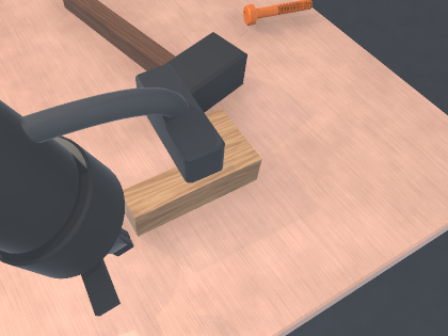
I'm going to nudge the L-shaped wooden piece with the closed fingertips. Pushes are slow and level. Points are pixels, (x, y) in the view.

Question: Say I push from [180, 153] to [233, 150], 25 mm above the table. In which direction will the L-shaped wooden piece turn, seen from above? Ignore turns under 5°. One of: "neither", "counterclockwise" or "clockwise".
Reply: clockwise
